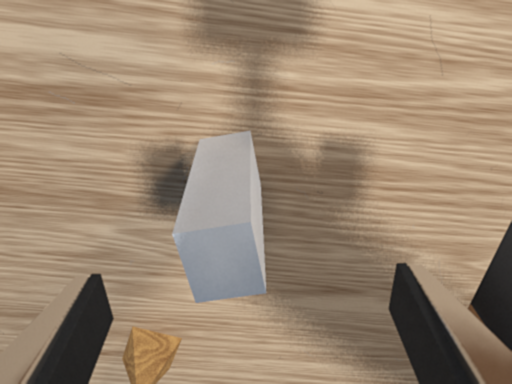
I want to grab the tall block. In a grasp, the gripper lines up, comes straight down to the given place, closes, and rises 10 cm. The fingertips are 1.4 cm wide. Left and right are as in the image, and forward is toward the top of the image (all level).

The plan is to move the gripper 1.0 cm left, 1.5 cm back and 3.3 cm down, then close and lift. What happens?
The fingers miss it, and close on air.
